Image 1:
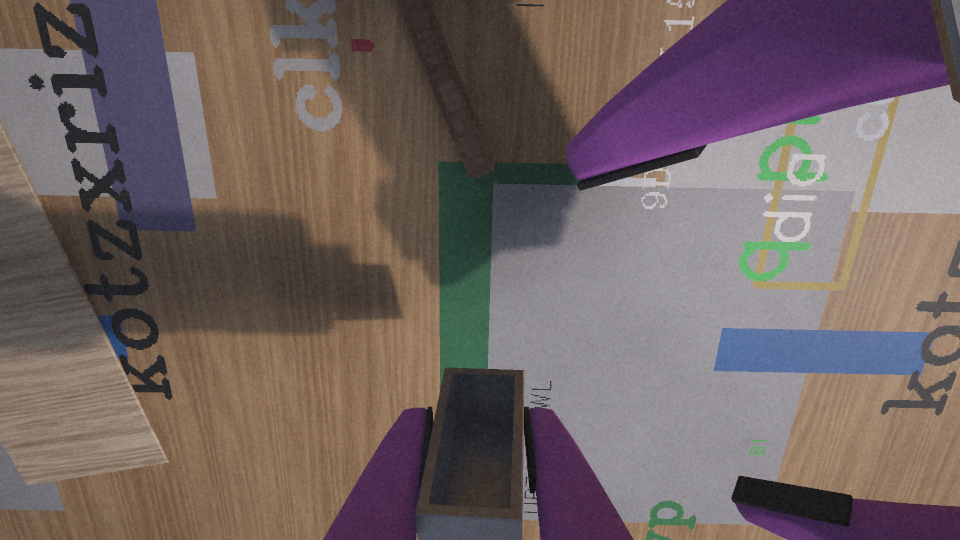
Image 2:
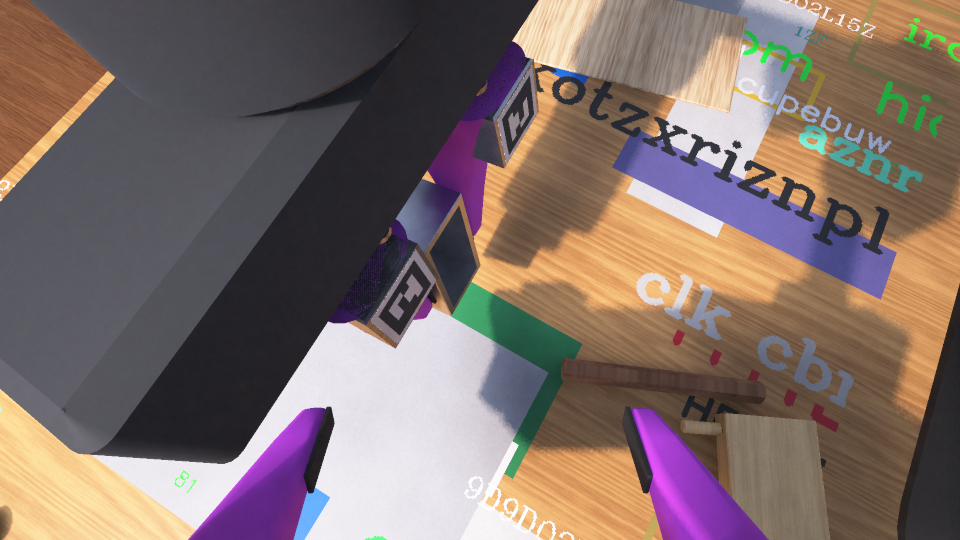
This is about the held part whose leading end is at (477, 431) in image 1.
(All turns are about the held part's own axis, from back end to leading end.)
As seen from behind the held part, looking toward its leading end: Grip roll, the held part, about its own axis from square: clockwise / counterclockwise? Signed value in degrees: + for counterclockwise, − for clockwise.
5
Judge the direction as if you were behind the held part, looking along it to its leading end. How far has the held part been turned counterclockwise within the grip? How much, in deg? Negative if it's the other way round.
5
